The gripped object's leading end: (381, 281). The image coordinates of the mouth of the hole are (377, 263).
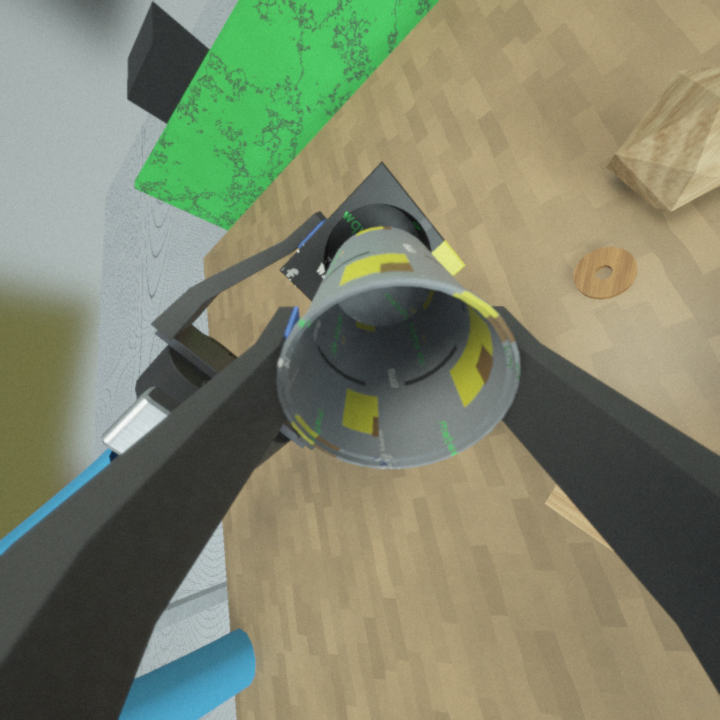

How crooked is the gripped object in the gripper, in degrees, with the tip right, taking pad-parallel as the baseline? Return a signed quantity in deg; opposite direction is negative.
0
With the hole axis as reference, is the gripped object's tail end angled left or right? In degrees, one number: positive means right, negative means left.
-1
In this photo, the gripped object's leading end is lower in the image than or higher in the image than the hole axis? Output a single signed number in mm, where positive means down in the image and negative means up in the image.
+5
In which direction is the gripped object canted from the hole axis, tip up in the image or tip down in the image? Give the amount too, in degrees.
Up, 10 deg
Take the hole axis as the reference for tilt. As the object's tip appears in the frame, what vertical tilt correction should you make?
Tip tilted down
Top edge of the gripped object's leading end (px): (383, 226)
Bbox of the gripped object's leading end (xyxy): [329, 227, 434, 326]
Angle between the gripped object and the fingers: 0 deg
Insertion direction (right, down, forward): [-0.01, -0.41, 0.91]
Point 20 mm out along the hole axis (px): (380, 270)
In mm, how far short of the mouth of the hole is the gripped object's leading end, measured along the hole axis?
Unclear when looking along the axis: roughly 5 to 23 mm. A side view would help.
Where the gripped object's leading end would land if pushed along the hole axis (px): (379, 274)
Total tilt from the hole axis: 10 deg
